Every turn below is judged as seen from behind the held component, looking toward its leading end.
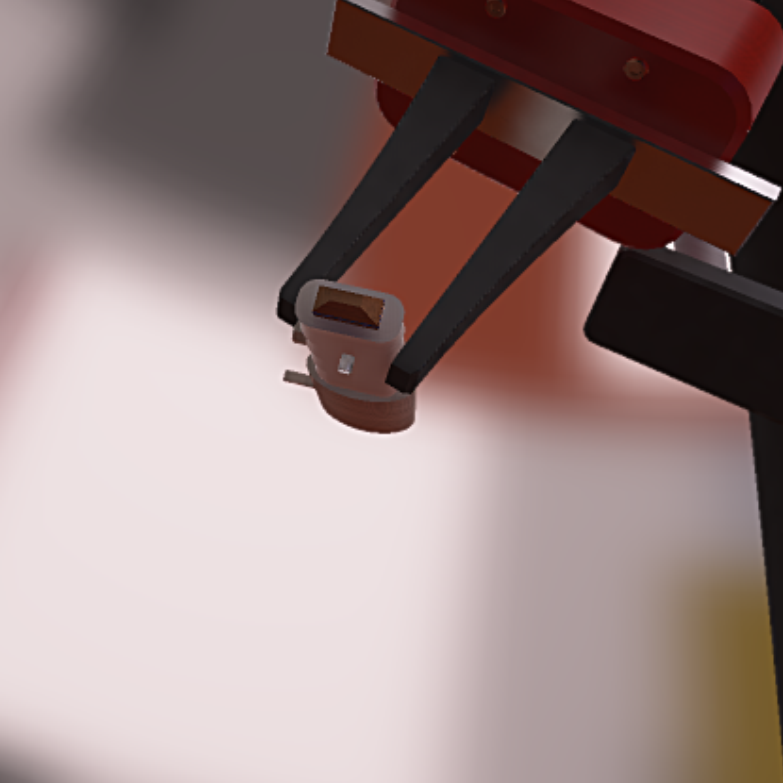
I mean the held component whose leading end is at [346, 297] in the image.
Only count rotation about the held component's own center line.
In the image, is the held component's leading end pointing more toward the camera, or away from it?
toward

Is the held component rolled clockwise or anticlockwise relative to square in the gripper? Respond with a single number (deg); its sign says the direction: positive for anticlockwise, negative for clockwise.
-18
